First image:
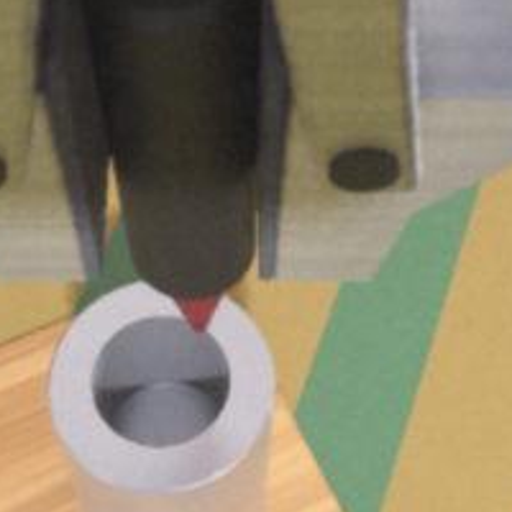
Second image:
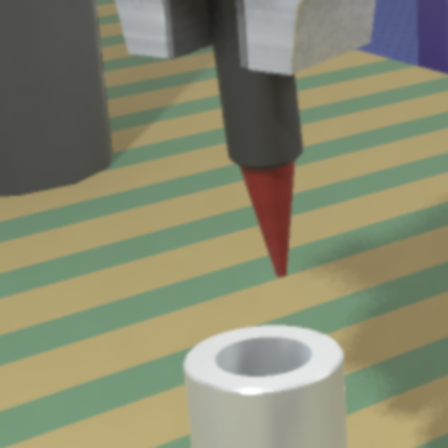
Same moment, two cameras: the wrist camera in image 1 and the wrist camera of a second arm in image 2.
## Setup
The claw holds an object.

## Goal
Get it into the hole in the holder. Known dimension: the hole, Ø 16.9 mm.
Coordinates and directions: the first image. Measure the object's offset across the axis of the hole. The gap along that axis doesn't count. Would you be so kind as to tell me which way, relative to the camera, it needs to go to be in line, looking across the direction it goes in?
Away from the camera
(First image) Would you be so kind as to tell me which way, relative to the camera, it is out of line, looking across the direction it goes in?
Toward the camera
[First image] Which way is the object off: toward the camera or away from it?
Toward the camera, 0.9 mm.
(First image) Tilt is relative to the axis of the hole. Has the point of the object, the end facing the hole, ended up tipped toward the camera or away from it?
Away from it
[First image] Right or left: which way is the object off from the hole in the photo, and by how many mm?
Right, 5.0 mm
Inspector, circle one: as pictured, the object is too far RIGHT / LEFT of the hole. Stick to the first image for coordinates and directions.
Right
